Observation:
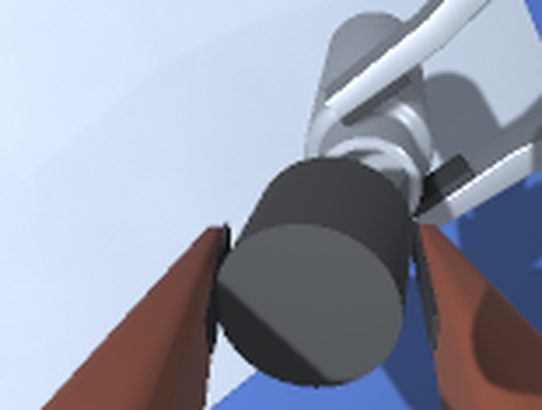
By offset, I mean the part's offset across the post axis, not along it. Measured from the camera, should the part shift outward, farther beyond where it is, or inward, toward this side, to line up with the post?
Outward
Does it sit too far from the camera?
No.
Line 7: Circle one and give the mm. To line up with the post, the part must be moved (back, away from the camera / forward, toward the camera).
Back, away from the camera, 4.7 mm
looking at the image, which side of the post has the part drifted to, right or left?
left
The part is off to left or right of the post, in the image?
Left
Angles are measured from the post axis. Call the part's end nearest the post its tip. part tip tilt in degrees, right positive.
5
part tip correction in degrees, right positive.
-5
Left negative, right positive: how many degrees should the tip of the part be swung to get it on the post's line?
-5°
